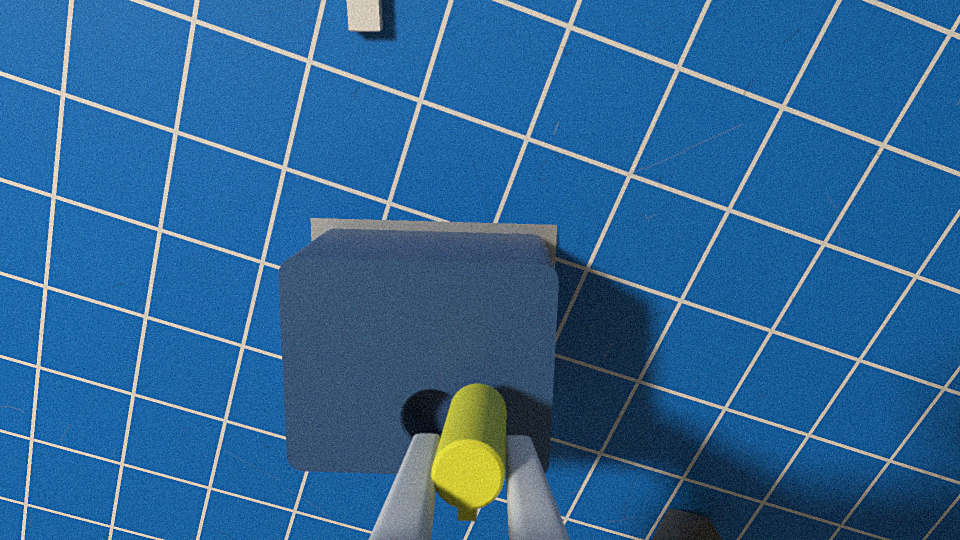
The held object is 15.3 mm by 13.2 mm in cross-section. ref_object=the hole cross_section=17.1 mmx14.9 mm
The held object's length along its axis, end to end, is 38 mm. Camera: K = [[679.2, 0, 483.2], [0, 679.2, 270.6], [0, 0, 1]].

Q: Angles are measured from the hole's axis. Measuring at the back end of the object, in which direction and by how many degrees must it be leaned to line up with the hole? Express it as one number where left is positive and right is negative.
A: -2°
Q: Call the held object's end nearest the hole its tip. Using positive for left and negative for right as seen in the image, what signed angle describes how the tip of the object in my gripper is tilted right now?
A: -2°
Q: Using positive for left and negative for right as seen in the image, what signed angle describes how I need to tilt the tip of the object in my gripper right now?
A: 2°
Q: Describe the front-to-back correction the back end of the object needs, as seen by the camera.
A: Leaning away from the camera
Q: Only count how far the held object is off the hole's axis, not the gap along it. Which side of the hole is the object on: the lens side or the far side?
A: the lens side
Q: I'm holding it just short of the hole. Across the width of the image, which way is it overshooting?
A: To the right.
